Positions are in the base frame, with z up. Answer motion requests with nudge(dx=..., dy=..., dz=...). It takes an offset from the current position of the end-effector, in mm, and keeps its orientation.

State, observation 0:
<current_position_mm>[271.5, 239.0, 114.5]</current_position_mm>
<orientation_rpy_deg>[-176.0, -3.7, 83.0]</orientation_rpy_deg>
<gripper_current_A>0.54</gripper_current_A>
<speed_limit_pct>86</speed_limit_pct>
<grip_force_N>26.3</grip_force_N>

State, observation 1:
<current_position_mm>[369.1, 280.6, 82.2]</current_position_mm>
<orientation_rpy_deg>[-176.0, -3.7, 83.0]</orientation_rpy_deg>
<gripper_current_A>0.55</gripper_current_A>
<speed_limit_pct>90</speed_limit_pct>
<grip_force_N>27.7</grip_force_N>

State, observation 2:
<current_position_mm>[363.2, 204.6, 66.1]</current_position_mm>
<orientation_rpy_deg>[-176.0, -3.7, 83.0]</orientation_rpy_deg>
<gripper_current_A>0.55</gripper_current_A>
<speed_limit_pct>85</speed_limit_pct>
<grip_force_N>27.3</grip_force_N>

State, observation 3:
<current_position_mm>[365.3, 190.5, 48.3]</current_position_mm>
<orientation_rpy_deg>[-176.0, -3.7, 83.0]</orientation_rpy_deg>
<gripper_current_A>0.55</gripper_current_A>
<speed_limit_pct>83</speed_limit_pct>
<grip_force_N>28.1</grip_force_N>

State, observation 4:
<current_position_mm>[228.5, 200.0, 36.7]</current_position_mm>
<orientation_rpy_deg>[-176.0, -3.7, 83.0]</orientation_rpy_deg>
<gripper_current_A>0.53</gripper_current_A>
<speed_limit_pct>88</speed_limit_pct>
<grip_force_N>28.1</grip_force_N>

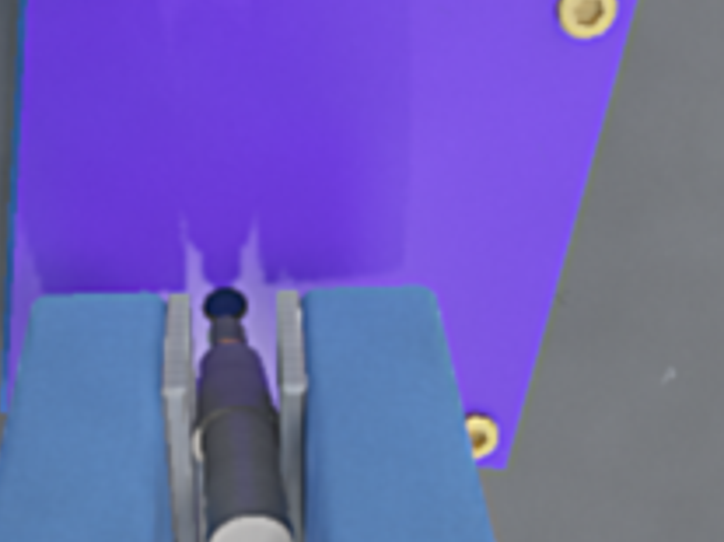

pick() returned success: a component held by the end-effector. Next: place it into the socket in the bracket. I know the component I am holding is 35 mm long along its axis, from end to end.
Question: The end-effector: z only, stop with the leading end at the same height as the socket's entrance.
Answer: nudge(dx=0.0, dy=0.0, dz=-5.9)
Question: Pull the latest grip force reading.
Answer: 28.1 N
